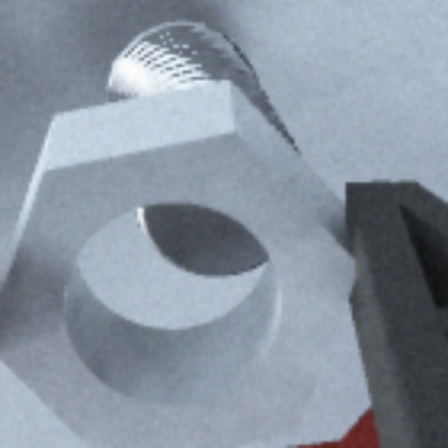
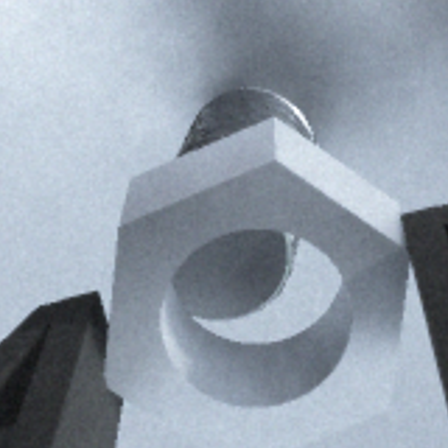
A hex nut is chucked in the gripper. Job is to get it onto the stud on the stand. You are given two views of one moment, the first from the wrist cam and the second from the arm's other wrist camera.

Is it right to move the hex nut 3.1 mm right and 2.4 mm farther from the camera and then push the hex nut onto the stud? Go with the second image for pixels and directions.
No. That move goes the wrong way. Tilt the hex nut's tail end 5 deg left and 4 deg farther from the camera, pivoting on its leading end. Shift the hex nut 3.1 mm left and 2.4 mm farther from the camera. Then slide it straight on.
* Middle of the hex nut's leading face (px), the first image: (172, 236)
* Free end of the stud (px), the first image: (222, 197)
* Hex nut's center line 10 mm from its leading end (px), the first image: (173, 303)
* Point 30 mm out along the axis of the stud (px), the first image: (307, 409)
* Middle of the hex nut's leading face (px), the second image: (257, 262)
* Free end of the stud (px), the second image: (215, 252)
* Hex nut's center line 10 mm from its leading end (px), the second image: (257, 318)
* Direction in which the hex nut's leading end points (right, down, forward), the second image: [-0.07, -0.21, 0.98]
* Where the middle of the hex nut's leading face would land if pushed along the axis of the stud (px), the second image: (264, 236)
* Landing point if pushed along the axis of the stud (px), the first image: (164, 209)
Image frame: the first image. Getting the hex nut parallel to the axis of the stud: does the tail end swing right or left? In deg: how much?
6 deg right
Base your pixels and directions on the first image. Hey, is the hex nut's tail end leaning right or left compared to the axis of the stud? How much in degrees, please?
6 deg left
